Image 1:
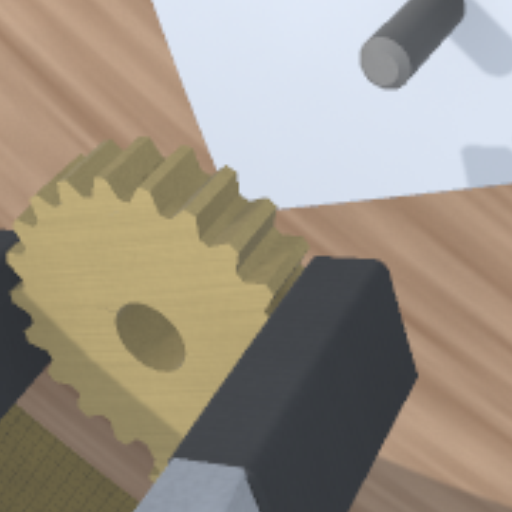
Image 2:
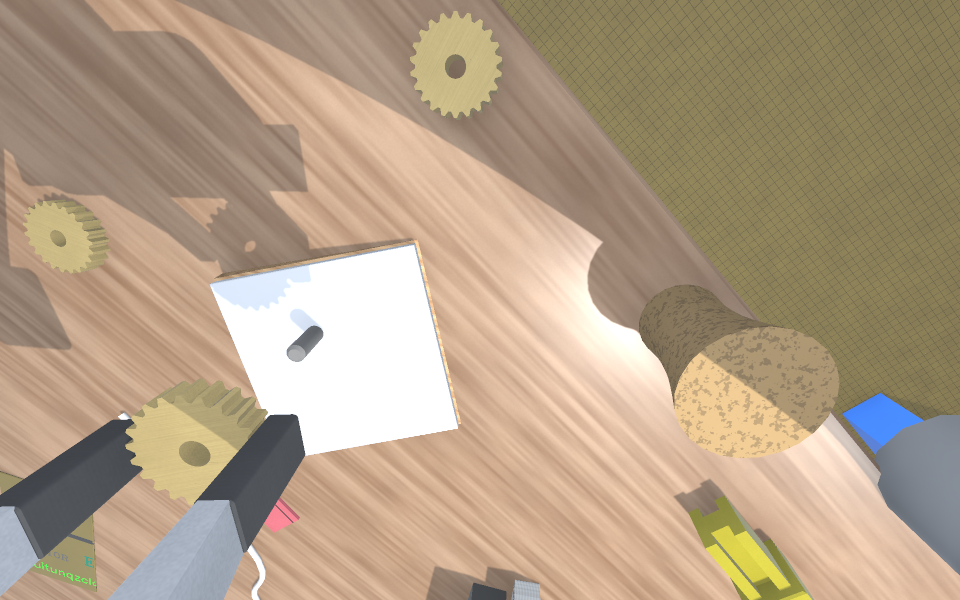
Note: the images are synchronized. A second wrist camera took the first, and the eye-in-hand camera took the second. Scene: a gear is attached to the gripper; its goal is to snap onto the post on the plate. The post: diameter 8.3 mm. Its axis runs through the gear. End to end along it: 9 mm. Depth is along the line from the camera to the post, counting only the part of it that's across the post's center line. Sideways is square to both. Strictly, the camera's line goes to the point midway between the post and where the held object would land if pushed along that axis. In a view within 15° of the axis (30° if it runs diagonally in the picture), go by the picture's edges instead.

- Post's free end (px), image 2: (294, 354)
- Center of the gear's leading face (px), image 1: (188, 291)
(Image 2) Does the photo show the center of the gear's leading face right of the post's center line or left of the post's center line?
Left
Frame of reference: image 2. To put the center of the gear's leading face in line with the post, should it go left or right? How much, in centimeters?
Right, 0.09 cm
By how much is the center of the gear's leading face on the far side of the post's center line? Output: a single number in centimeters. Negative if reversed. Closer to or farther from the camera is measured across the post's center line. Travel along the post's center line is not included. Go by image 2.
-0.07
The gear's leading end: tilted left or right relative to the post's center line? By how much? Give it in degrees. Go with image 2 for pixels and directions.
Right, 1°
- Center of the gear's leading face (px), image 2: (215, 433)
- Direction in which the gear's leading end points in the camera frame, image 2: [-0.01, -0.31, 0.95]
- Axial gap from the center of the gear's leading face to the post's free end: 5.64 cm
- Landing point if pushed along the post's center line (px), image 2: (293, 352)
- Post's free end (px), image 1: (380, 67)
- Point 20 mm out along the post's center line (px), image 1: (321, 130)
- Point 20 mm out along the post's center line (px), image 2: (273, 377)
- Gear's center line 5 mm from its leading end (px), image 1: (167, 316)
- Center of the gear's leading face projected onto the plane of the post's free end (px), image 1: (383, 75)
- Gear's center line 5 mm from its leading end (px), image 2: (204, 444)
